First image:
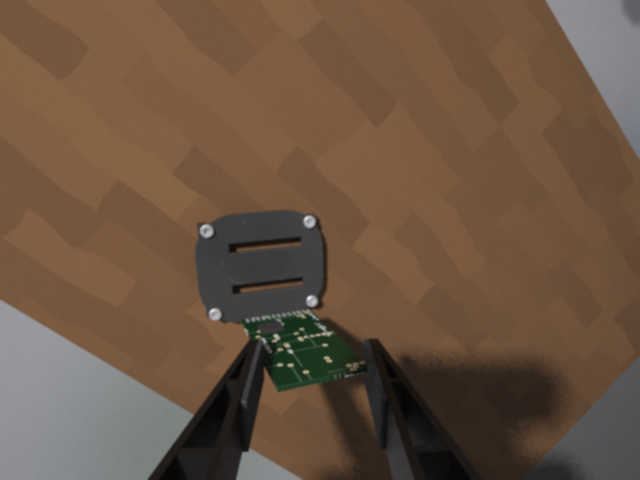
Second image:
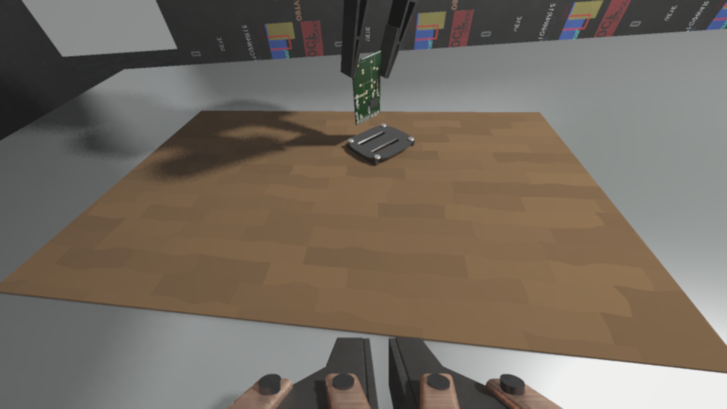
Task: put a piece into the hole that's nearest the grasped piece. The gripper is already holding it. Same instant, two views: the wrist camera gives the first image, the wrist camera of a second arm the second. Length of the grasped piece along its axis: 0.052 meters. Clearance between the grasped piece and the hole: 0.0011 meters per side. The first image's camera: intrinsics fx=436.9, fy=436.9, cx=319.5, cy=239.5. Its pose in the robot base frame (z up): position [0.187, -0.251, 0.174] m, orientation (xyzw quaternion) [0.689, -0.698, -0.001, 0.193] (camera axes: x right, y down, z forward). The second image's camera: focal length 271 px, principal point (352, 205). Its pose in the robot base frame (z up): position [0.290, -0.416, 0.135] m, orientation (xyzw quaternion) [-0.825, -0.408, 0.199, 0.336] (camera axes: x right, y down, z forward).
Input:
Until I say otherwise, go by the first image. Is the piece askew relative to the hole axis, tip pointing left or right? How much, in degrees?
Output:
7° left
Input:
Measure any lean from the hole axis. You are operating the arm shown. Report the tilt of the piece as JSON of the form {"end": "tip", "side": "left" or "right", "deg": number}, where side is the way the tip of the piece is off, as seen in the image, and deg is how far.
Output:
{"end": "tip", "side": "left", "deg": 7}
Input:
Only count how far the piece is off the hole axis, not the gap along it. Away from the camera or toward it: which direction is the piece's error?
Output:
Away from the camera.
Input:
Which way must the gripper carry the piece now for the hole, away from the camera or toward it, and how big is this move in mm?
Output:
Toward the camera, 5.5 mm.
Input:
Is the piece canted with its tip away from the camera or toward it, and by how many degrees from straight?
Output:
Tip away from the camera, 3°
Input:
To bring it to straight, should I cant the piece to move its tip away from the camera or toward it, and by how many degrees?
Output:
Tip toward the camera, 3°
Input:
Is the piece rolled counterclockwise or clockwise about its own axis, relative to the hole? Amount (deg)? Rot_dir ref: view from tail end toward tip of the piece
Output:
1° clockwise
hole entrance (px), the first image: (268, 286)
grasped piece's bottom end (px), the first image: (276, 315)
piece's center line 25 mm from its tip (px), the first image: (295, 340)
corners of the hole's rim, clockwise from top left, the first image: (232, 286), (302, 277), (303, 286), (233, 295)
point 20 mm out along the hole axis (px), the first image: (277, 305)
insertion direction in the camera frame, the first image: [-0.27, -0.27, 0.93]
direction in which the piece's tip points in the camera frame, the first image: [-0.35, -0.17, 0.92]
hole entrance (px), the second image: (372, 138)
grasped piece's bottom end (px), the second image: (368, 119)
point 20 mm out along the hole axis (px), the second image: (372, 117)
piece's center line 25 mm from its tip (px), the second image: (367, 92)
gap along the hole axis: 16.4 mm
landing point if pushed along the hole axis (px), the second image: (368, 135)
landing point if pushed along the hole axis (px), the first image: (269, 299)
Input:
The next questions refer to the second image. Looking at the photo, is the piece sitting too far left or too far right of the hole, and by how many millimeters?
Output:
Too far left, 3.7 mm
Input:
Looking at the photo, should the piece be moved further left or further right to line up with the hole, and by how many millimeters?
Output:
Further right, 3.7 mm
